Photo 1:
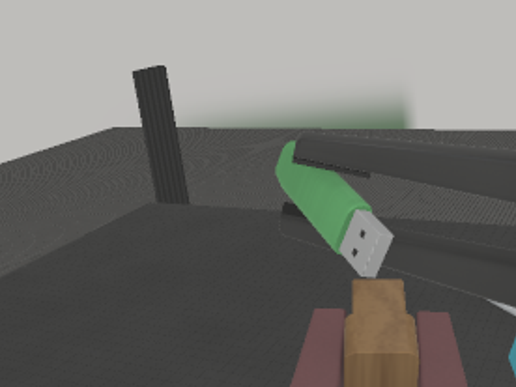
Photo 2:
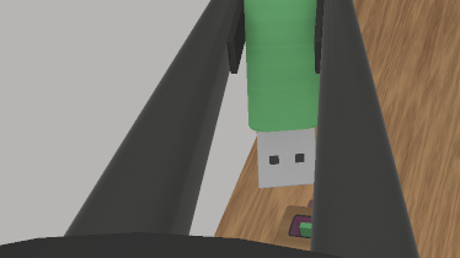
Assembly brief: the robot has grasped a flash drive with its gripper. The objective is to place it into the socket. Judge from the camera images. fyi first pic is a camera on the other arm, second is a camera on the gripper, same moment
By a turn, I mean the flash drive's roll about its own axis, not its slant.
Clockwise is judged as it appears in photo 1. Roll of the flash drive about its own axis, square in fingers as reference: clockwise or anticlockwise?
clockwise
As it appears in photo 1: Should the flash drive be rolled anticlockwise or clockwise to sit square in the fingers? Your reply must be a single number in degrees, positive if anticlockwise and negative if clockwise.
9
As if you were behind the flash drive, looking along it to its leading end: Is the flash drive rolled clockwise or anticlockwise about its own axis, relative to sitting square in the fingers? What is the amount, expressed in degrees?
anticlockwise, 9°
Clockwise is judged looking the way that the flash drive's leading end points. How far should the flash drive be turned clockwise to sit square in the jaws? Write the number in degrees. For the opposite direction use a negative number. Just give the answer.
9
